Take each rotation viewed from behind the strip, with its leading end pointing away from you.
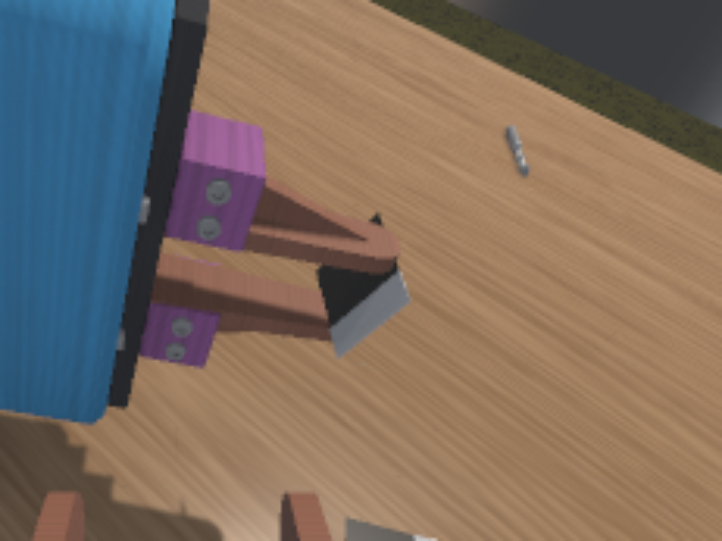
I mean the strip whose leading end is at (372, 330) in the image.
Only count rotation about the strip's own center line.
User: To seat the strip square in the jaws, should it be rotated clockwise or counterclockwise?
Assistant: clockwise
